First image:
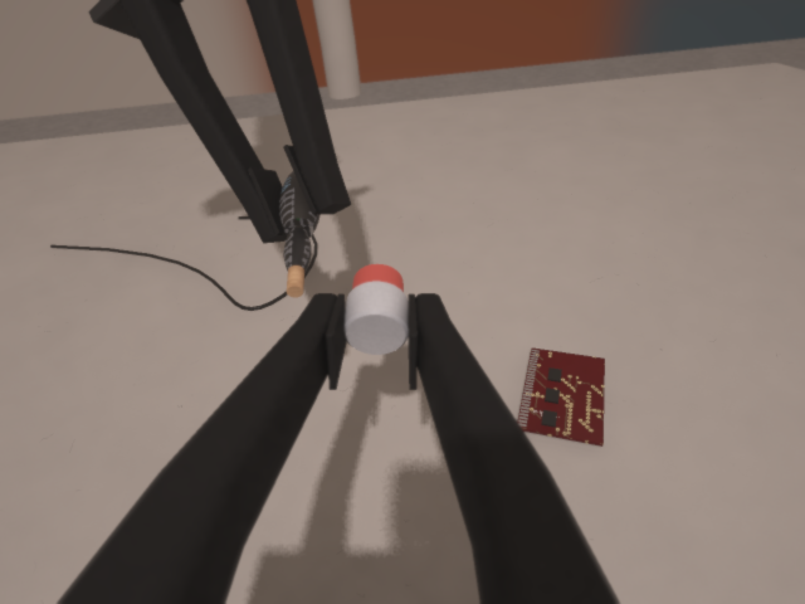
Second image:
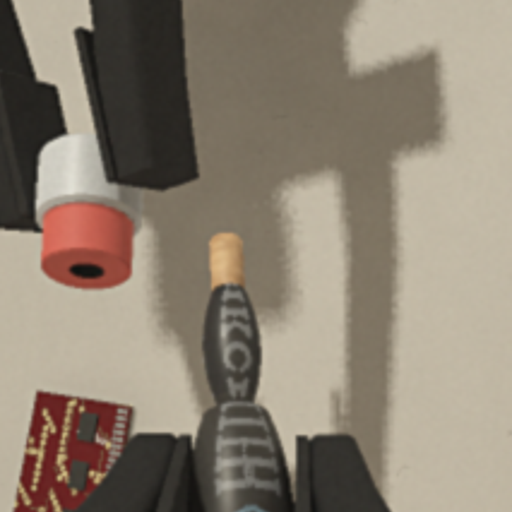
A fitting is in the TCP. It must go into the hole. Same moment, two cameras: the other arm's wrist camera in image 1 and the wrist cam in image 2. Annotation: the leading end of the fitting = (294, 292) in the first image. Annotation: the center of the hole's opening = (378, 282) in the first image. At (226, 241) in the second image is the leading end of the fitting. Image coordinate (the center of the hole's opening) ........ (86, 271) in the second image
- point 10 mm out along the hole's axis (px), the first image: (379, 263)
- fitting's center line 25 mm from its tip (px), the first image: (298, 244)
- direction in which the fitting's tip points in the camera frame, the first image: [0.09, 0.72, -0.69]
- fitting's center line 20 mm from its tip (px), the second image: (231, 341)
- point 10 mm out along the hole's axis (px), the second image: (84, 319)
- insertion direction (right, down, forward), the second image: [-0.03, -0.95, 0.32]
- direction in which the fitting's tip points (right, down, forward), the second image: [-0.09, -0.91, 0.40]
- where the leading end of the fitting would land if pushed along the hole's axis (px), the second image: (226, 239)
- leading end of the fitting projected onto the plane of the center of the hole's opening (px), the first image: (294, 292)
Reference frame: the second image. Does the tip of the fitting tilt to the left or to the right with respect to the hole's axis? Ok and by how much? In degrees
2.3 deg left
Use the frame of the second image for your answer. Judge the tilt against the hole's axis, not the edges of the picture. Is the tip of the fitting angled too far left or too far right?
Too far left
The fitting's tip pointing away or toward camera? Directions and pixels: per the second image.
away
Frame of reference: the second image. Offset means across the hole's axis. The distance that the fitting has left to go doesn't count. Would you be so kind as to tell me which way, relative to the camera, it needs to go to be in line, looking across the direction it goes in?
Away from the camera
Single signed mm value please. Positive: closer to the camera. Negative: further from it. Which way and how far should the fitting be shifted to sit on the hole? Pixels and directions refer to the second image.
-15.0
